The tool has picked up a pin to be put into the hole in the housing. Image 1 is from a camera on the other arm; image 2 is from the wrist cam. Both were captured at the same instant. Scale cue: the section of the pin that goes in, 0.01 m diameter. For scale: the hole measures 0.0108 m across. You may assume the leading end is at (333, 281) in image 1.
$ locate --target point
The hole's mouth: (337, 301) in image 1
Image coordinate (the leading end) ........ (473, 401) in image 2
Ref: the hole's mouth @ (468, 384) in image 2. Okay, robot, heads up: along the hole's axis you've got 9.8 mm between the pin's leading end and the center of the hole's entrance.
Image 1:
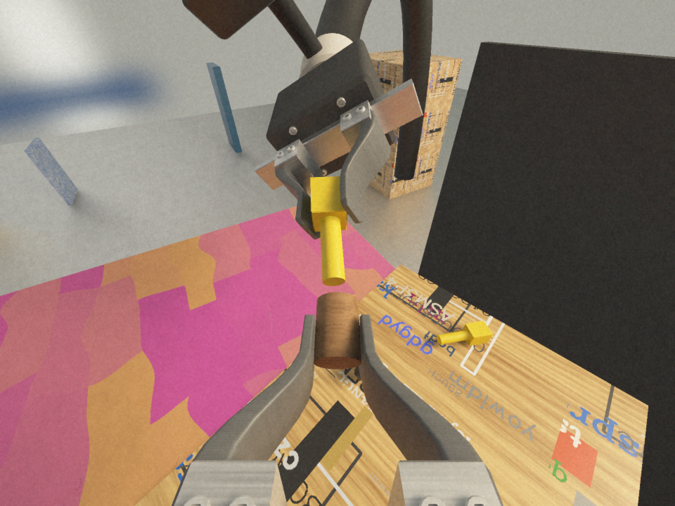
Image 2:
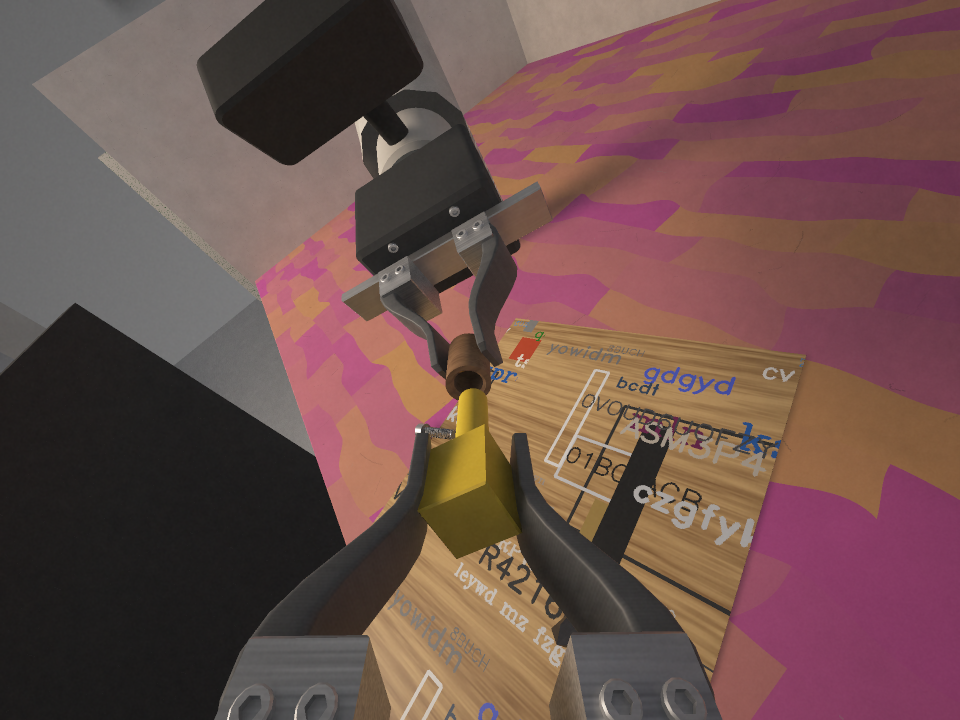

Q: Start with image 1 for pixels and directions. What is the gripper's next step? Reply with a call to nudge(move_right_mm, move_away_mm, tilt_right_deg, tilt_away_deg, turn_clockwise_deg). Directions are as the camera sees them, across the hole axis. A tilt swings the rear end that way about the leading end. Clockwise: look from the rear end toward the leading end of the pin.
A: nudge(1.6, -0.8, 4, 8, 0)
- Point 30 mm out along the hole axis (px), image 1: (337, 244)
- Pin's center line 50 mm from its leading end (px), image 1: (328, 192)
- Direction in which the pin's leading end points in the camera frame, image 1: [0.07, 0.88, -0.47]
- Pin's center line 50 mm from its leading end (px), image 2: (470, 511)
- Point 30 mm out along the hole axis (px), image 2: (467, 443)
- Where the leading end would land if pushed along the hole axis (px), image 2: (473, 384)
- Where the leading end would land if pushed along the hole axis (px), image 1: (333, 302)
